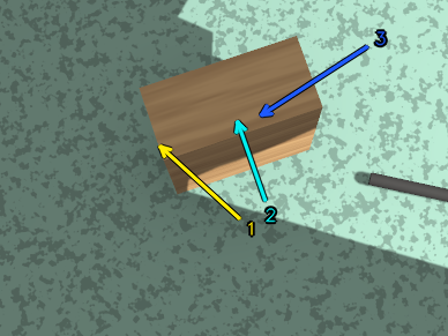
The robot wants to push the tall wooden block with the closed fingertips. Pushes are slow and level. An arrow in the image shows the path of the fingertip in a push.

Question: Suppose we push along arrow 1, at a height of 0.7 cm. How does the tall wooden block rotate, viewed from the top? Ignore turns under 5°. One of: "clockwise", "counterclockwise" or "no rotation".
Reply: clockwise
